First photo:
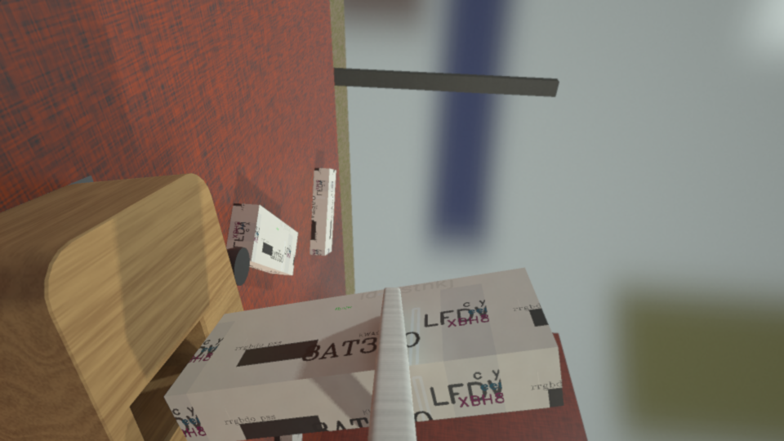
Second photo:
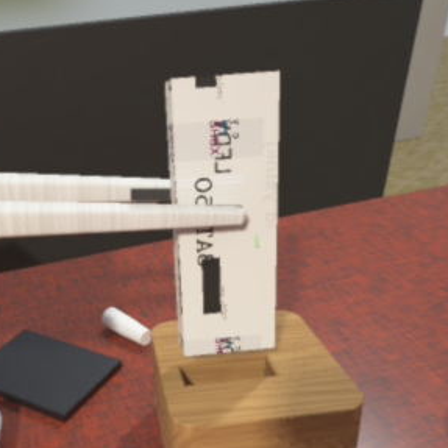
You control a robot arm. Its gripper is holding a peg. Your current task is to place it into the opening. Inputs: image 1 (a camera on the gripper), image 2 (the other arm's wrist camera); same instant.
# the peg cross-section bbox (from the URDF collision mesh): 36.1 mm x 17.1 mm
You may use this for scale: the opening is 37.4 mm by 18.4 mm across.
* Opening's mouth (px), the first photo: (181, 382)
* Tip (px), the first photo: (208, 373)
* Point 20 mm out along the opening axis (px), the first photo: (244, 380)
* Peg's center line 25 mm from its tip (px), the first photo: (287, 362)
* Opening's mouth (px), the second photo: (226, 369)
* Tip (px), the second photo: (225, 344)
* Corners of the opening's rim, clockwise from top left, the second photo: (179, 363), (265, 354), (277, 374), (185, 384)
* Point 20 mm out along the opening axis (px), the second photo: (226, 324)
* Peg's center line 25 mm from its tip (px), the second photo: (224, 284)
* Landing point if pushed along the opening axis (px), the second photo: (225, 365)
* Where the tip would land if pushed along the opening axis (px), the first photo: (178, 374)

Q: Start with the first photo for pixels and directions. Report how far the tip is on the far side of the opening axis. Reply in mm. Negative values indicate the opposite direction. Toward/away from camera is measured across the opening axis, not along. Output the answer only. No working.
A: -2.0

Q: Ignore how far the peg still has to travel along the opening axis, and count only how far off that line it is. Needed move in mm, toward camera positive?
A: -2.0 mm

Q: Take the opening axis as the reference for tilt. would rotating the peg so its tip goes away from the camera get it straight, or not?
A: no

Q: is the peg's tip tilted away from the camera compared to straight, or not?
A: yes

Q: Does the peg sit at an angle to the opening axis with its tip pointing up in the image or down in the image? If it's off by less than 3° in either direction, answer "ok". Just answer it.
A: Down

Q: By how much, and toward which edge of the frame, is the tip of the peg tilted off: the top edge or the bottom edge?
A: 5° toward the bottom edge

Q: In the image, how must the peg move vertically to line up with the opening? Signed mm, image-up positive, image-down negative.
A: -2.3 mm

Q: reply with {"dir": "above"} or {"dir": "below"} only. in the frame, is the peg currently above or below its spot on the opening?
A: {"dir": "above"}

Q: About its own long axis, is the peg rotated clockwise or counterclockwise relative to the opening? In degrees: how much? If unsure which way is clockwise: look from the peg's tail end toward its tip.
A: 0°

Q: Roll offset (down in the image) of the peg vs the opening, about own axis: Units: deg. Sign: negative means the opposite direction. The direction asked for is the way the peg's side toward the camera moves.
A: 0

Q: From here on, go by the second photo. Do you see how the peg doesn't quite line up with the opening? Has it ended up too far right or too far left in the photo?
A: It's ended up too far left.

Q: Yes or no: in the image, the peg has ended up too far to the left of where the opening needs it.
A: Yes
